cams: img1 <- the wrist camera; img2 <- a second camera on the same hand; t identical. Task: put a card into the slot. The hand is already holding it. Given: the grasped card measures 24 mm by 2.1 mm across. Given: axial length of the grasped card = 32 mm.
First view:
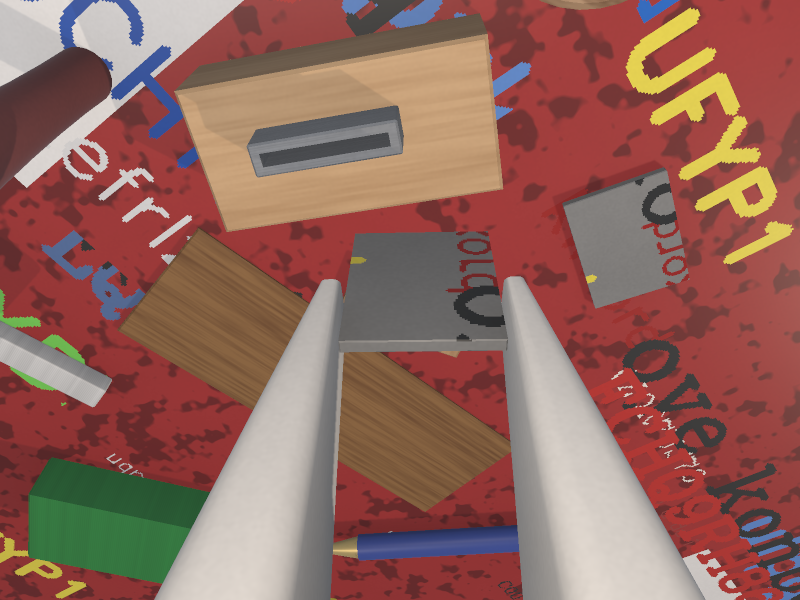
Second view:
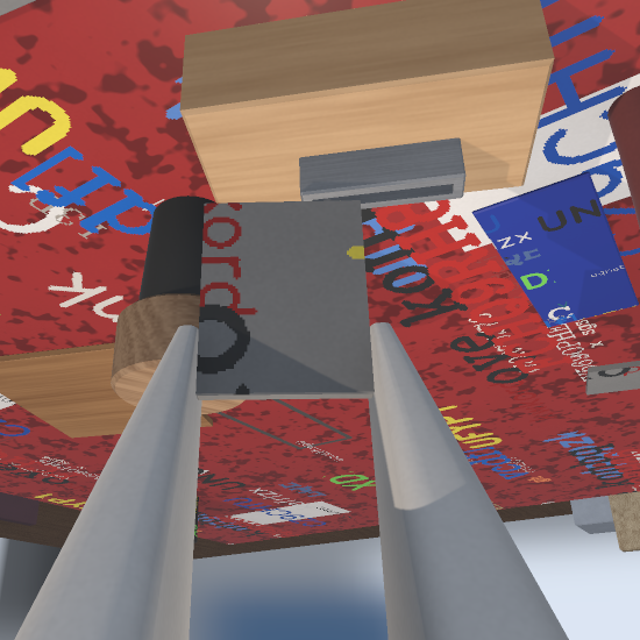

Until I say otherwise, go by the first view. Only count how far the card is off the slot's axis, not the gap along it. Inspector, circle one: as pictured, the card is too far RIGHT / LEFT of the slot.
Right
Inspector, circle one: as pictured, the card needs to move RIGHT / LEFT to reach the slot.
Left
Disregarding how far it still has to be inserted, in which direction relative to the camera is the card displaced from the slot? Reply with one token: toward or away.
away
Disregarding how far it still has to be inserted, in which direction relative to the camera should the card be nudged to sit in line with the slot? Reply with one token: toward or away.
toward
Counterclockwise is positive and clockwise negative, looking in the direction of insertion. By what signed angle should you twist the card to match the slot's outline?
+8.5°
